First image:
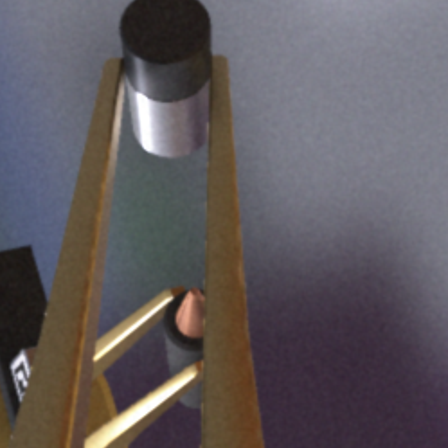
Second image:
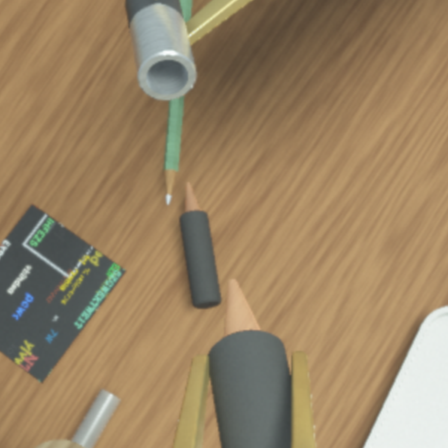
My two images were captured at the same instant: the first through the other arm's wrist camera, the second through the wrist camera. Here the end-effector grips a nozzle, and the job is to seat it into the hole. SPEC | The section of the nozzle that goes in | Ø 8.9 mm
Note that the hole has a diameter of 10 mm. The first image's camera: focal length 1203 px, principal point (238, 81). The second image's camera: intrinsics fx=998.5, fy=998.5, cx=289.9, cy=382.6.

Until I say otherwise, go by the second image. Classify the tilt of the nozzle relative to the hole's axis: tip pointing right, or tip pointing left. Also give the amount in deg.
Right, 1.3°
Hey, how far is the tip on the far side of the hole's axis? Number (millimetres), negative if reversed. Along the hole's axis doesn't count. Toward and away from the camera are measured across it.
0.4
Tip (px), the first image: (194, 291)
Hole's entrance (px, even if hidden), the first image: (173, 122)
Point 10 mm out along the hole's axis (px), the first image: (175, 150)
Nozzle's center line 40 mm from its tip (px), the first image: (197, 350)
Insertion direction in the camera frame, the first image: [0.00, -0.53, -0.85]
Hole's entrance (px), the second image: (167, 77)
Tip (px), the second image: (232, 282)
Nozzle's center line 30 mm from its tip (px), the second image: (255, 406)
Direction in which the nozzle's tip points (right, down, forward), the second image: [-0.17, -0.81, 0.56]
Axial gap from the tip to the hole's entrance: 65.0 mm
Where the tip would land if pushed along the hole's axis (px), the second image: (186, 75)
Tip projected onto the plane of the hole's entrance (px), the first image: (183, 144)
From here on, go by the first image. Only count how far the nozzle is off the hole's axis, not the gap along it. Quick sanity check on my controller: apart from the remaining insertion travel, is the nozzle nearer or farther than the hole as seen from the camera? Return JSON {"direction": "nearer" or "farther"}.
{"direction": "nearer"}
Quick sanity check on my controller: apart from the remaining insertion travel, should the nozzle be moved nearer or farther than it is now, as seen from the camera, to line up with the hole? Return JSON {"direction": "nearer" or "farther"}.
{"direction": "farther"}
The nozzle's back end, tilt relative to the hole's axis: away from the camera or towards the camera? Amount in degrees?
Away, 1.3°
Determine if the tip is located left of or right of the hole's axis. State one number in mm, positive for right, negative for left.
1.4
